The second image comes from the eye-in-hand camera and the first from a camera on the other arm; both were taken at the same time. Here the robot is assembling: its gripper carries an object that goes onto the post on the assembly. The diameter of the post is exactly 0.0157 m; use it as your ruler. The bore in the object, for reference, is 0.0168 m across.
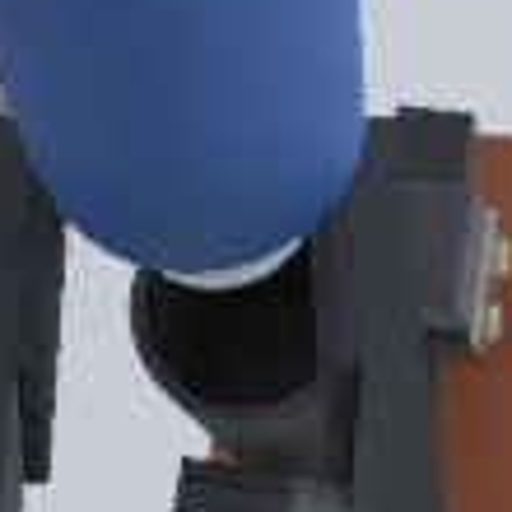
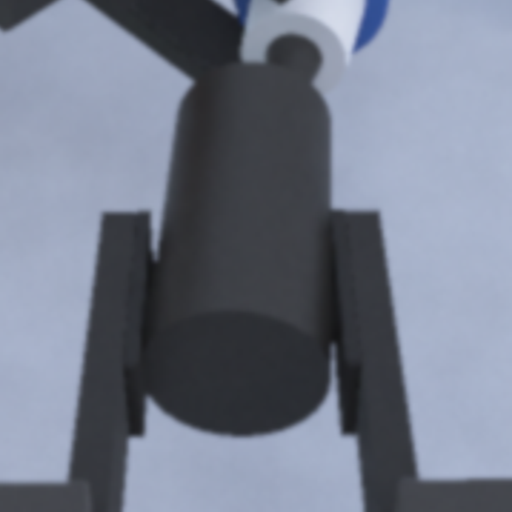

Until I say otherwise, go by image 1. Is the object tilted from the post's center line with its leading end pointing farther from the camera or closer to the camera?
closer

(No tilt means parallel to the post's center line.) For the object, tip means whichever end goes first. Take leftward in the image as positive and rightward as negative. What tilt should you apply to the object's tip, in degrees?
-5°

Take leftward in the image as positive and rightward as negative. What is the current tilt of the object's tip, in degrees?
5°

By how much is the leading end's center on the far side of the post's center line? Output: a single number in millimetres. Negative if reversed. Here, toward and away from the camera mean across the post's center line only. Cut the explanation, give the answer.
-2.9

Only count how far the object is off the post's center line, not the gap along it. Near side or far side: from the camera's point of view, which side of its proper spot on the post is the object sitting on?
Near side
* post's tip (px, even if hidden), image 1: (227, 241)
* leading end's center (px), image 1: (246, 304)
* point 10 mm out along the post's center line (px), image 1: (238, 284)
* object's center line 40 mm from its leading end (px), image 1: (300, 387)
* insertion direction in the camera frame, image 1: [-0.07, -0.36, -0.93]
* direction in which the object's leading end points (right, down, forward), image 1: [-0.12, -0.24, -0.96]
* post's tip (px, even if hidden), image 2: (282, 100)
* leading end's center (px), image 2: (254, 125)
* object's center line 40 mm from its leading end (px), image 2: (236, 367)
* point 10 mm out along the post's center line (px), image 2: (270, 151)
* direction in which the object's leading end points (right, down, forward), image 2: [0.05, -0.72, 0.70]
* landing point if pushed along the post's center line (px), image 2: (263, 90)
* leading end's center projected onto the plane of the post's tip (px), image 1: (239, 274)
